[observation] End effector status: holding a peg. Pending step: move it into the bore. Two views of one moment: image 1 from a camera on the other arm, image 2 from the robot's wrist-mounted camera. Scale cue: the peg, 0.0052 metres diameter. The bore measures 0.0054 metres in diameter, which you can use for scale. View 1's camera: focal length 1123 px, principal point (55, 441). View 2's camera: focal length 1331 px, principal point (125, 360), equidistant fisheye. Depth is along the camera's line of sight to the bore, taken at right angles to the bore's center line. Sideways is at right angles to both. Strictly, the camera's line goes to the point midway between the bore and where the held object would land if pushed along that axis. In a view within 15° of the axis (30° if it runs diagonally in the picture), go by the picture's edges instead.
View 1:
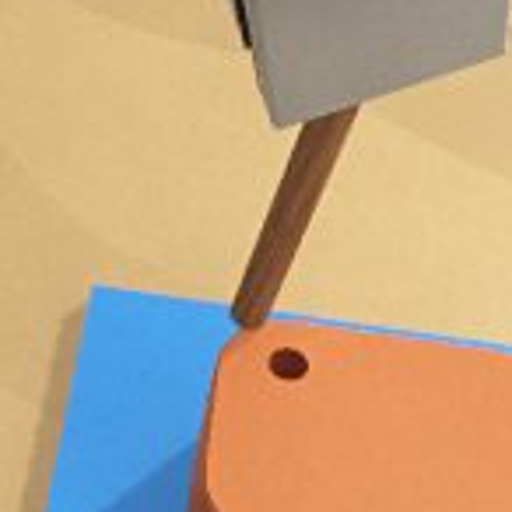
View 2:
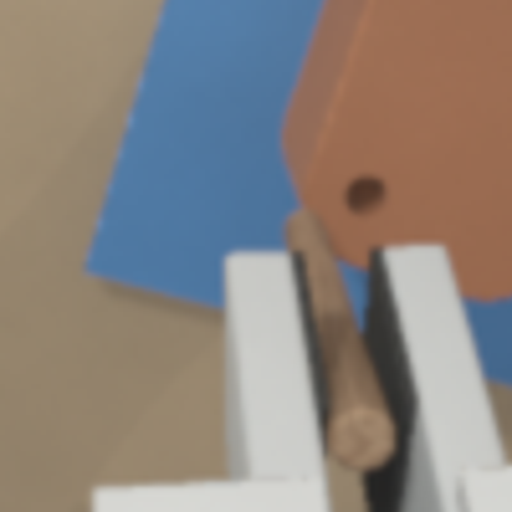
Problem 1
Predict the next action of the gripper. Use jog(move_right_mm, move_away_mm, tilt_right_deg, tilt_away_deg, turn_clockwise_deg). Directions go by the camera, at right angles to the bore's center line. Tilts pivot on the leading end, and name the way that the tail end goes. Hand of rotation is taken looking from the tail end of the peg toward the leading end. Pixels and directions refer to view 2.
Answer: jog(8.8, -0.8, 0, 9, 0)
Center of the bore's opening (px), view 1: (288, 364)
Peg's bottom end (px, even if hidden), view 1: (246, 318)
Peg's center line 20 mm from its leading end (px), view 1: (291, 211)
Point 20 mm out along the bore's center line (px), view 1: (319, 268)
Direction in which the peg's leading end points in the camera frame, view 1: [-0.14, 0.57, 0.81]
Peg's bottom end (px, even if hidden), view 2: (303, 229)
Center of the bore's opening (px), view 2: (366, 196)
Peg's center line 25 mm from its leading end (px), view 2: (319, 284)
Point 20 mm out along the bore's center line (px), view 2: (395, 258)
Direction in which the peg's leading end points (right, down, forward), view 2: [0.06, -0.33, 0.94]
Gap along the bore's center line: 0 mm
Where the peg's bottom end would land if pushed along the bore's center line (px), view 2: (303, 227)
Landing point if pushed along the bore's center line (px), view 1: (246, 320)
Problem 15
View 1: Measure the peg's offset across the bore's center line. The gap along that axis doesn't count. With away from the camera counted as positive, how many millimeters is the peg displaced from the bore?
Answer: 5 mm
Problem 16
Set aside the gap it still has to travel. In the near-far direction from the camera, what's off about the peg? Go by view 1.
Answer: It's too far from the camera.
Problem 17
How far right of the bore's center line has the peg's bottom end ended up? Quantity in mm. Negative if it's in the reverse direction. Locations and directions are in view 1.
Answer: -7
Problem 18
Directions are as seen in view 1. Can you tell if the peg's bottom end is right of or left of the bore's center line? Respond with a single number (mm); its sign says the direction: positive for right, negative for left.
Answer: -7
